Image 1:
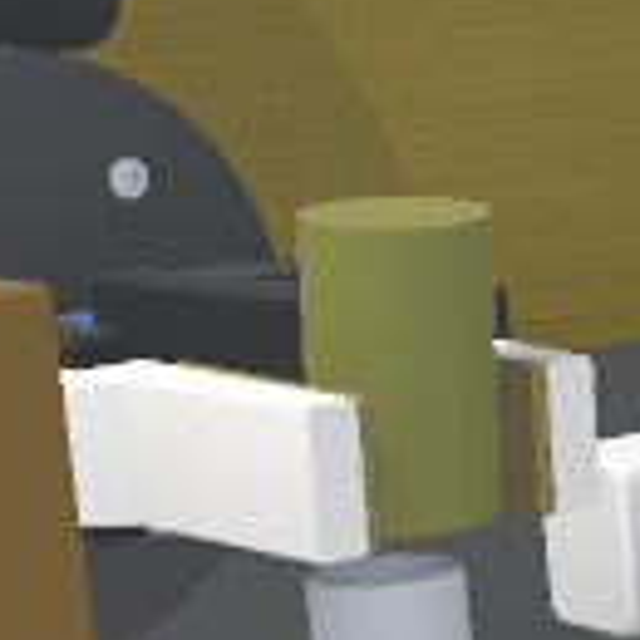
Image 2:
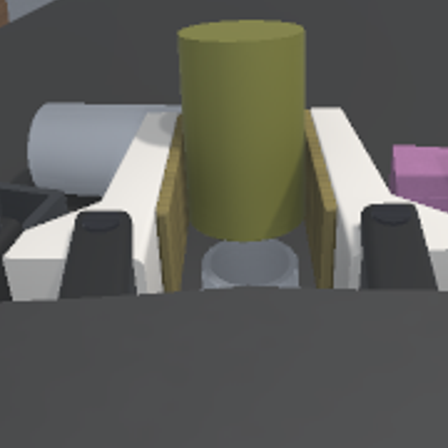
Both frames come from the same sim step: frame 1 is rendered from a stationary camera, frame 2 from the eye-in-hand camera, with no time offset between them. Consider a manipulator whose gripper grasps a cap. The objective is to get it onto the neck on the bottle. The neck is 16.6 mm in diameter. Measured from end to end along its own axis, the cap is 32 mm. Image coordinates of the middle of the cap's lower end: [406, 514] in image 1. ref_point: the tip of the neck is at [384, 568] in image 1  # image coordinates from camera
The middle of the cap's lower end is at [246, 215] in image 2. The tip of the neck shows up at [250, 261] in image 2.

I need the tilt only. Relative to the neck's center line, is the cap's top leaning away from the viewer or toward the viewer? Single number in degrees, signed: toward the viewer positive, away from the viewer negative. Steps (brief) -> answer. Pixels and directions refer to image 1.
If it were straight, the cap would be seen about 80° from end-on
It's seen about 75° from end-on
Its top leans 80 - 75 = 5° toward the viewer, so its lower end points away from the viewer
Answer: 5
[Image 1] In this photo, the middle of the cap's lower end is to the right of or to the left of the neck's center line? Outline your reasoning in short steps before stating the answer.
Lower end at [406, 514], neck at [384, 568]
Gap along the axis ≈ 6.2 mm
Pushed straight on, it lands at [412, 572]
Its miss has a component of 27.6 px to the right
Scale that way ≈ 9.58 px/mm
Offset = 27.6 / 9.58 = 2.9 mm
Answer: right
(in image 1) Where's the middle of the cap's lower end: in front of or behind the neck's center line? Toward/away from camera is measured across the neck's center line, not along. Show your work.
Image 1: lower end at [406, 514], neck at [384, 568]
Image 2: lower end at [246, 215], neck at [250, 261]
Let g be the gap along the axis, d the offset away from image 1's camera, and s the offset to the right in image 1
s ≈ 2.9 mm
In image 1 it looks 5.4 mm out along the axis: 0.98 g + 0.18 d = 5.4
In image 2 it looks 7.9 mm out along the axis: 0.81 g - 0.5 d + 0.31 s = 7.9
Solving: g = 6.2 mm, d = -3.9 mm
Answer: in front
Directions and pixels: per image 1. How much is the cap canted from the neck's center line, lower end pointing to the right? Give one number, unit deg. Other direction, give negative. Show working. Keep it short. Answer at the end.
Lower end at [406, 514]
30 mm back along its center line: [395, 230]
If it were straight, that would be at [376, 228]
The difference has a component of 17.9 px to the right
At about 9.85 px/mm, that's 17.9 / 9.85 = 1.8 mm
Its top leans asin(1.8 / 30) = 3° that way, so its lower end points to the left
Answer: -3
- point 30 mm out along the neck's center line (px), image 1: [354, 287]
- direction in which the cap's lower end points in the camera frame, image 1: [0.00, 0.96, 0.28]
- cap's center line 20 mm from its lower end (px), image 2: [243, 103]
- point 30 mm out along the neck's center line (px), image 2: [246, 96]
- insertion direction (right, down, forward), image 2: [0.04, 0.90, 0.44]
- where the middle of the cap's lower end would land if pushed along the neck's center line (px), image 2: [247, 245]
